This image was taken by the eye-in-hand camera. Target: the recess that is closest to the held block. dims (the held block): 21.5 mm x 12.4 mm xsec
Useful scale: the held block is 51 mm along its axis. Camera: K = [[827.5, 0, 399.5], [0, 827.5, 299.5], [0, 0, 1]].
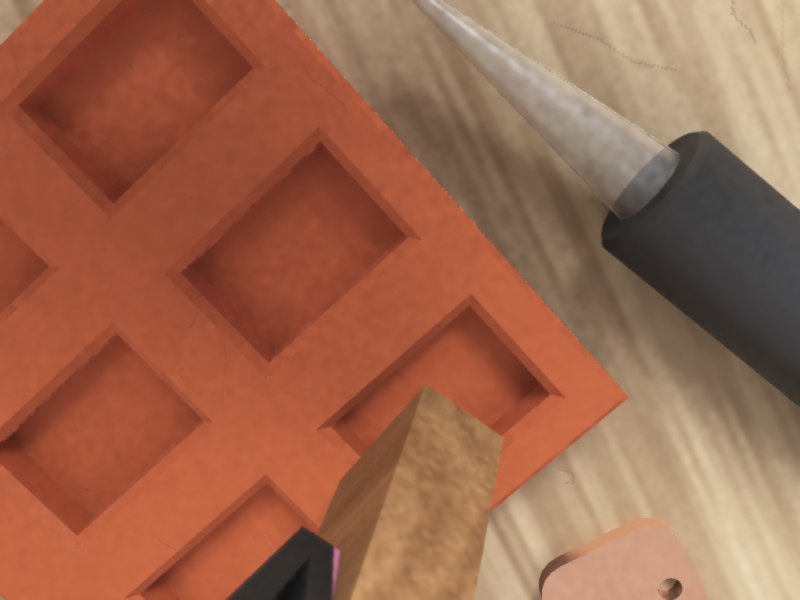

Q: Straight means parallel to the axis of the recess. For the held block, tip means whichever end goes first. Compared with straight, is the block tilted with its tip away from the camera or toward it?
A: It's tilted with its tip toward the camera.
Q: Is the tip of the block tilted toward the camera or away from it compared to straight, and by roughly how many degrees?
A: Toward the camera, 15°
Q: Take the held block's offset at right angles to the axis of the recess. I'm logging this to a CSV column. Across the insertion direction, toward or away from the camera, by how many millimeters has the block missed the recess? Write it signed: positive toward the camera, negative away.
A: -3
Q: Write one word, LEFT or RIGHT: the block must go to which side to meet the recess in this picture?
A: RIGHT
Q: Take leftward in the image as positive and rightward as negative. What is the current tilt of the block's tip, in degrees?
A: -14°
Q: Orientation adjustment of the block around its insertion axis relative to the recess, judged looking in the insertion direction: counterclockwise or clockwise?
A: clockwise
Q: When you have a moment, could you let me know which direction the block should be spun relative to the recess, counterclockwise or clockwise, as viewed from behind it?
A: Clockwise
